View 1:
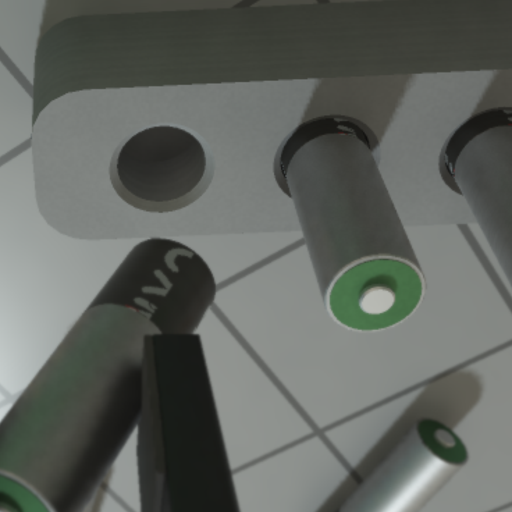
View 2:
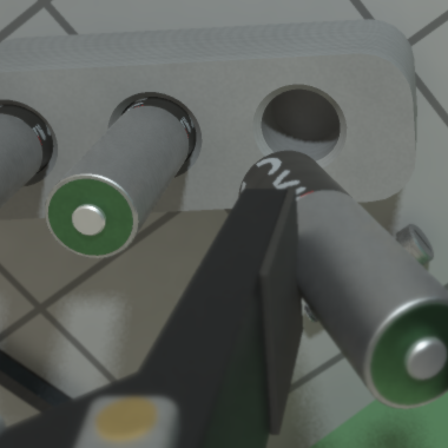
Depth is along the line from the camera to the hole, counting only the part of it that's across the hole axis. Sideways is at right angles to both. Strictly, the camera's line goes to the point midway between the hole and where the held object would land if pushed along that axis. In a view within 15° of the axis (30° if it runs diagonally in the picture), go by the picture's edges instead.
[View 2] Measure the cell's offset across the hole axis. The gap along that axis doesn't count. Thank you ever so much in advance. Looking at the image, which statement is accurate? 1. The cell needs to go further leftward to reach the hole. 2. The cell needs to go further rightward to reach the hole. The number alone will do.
1

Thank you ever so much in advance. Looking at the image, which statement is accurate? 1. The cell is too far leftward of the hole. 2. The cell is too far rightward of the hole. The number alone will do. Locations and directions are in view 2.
2

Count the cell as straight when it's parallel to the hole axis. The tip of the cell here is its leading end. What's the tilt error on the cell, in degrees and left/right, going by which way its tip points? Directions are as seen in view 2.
25° left

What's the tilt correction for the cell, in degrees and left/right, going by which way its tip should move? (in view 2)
25° right
